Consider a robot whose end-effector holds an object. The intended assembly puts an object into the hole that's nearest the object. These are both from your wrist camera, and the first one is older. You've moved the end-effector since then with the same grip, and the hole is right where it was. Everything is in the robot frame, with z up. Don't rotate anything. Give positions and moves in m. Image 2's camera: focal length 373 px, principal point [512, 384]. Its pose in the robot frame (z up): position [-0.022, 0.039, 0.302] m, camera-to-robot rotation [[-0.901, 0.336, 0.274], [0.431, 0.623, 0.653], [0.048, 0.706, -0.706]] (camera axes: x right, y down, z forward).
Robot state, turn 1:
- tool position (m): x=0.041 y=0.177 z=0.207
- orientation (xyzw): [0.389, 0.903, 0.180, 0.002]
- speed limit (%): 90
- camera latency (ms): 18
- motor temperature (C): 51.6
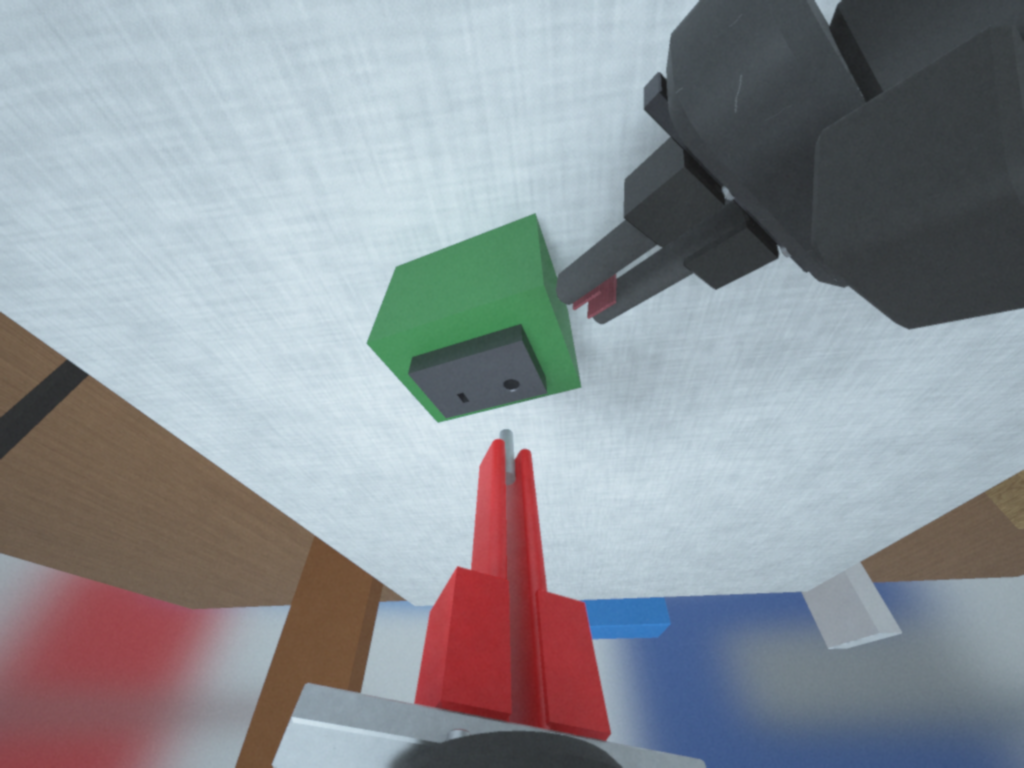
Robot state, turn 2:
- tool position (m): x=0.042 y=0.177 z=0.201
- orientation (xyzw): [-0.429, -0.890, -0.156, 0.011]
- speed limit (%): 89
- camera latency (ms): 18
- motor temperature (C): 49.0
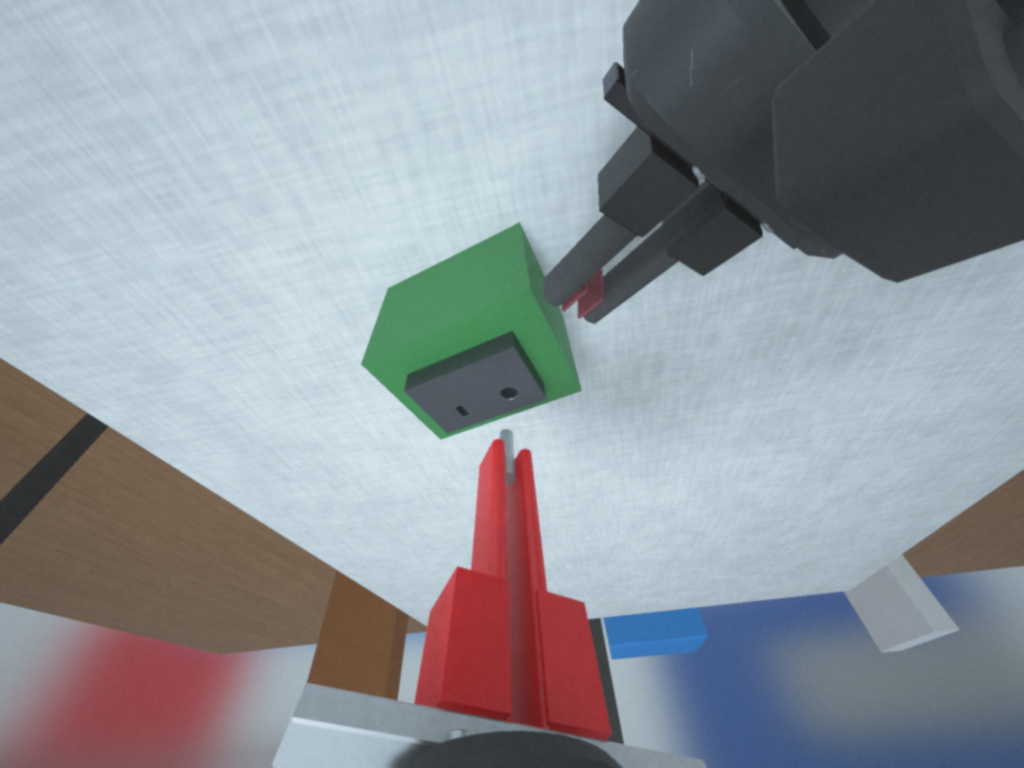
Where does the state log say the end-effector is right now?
x=0.042 y=0.177 z=0.201

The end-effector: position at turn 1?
x=0.041 y=0.177 z=0.207

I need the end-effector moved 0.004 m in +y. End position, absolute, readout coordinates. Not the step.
x=0.042 y=0.181 z=0.201
